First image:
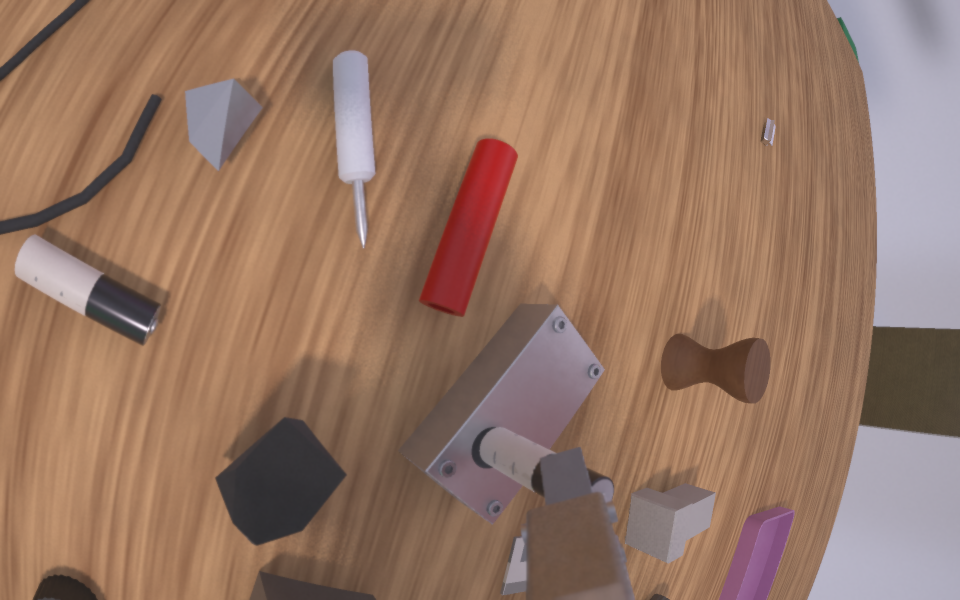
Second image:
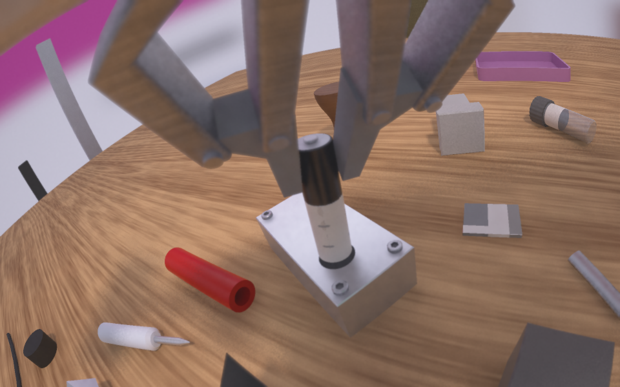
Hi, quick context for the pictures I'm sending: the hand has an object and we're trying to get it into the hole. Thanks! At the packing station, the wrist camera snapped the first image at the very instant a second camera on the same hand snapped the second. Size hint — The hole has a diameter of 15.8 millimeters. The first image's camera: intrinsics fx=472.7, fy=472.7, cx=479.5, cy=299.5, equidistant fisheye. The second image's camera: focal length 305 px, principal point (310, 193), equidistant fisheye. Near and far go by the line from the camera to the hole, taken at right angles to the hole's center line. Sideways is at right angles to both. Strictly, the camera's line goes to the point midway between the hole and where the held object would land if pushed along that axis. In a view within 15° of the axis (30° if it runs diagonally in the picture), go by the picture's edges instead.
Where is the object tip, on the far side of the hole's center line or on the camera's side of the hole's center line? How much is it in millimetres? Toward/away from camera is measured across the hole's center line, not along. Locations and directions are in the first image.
Far side, 1.1 mm

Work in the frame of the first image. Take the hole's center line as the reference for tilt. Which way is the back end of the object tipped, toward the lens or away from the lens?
Away from the lens

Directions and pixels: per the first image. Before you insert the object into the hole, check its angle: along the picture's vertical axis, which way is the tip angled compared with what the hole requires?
Up

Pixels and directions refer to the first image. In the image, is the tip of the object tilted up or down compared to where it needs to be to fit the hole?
up

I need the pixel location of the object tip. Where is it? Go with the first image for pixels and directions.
(495, 445)

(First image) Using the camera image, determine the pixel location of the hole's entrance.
(490, 448)

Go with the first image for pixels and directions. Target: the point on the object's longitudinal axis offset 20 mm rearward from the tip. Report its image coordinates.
(531, 465)

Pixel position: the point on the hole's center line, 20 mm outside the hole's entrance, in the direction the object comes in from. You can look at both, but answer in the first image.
(523, 464)

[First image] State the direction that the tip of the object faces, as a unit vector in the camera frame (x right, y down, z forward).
[-0.56, -0.09, 0.83]

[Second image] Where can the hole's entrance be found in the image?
(336, 254)

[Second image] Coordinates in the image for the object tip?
(335, 250)

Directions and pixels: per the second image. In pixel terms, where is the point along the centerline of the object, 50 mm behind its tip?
(311, 141)

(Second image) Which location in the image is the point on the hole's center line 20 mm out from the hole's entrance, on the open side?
(324, 219)

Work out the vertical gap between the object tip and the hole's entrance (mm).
0.7 mm

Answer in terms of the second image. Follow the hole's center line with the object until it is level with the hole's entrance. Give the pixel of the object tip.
(335, 252)

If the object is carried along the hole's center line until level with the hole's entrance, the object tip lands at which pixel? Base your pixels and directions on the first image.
(494, 445)
